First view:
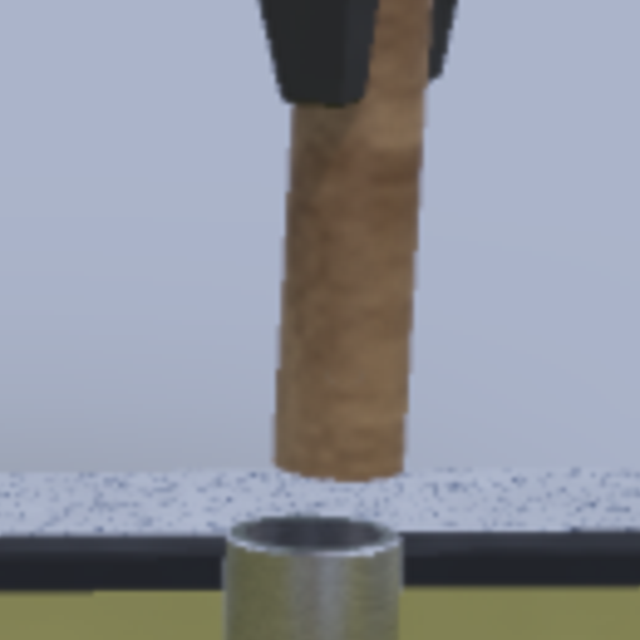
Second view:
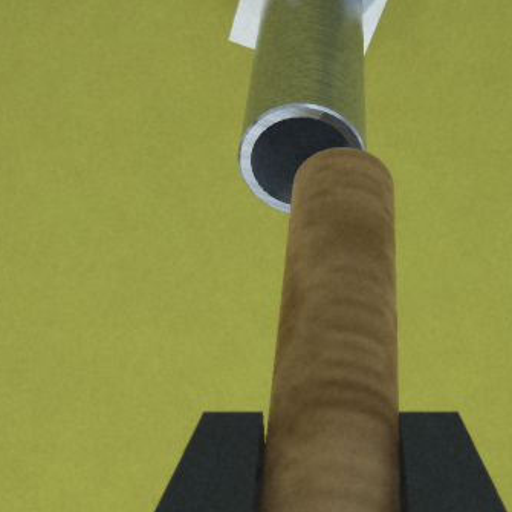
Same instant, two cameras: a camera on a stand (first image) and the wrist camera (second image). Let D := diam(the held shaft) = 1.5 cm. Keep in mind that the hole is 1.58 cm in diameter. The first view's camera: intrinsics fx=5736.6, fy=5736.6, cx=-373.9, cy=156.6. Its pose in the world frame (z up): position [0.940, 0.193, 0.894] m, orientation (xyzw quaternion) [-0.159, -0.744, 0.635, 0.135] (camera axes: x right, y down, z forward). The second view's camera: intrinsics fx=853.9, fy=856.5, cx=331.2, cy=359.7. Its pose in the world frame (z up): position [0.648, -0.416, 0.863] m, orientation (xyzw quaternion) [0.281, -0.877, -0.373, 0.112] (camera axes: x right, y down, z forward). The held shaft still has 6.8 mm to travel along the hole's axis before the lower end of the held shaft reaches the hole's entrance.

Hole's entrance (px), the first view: [313, 533]
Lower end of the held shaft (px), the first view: [337, 464]
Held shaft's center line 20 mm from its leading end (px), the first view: [347, 293]
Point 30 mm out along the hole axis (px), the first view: [318, 271]
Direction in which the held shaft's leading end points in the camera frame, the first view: [-0.03, 0.98, 0.20]
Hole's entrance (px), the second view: [302, 163]
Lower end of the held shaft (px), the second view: [343, 190]
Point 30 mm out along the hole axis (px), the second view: [293, 294]
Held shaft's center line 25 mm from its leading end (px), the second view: [338, 312]
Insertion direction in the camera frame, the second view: [0.01, -0.72, 0.70]
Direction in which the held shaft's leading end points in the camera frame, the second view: [0.04, -0.75, 0.66]
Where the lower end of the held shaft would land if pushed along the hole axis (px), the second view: [343, 164]
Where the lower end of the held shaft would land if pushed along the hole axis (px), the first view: [336, 523]
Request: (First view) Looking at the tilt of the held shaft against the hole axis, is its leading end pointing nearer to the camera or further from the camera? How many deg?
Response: 2° further
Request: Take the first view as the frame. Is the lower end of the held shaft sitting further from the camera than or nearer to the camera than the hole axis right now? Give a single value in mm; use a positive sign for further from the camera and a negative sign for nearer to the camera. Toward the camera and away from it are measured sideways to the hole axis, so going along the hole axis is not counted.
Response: +6
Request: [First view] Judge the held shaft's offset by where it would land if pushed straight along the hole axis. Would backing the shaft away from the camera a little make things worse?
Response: Yes
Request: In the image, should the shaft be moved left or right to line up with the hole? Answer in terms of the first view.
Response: Left
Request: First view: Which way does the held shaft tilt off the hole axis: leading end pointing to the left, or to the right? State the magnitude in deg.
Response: 2° left
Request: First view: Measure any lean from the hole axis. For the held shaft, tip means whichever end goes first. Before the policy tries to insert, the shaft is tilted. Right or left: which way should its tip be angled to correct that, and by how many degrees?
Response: Right, 2 degrees
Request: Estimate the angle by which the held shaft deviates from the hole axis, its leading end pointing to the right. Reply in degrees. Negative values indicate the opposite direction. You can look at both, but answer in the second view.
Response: +1
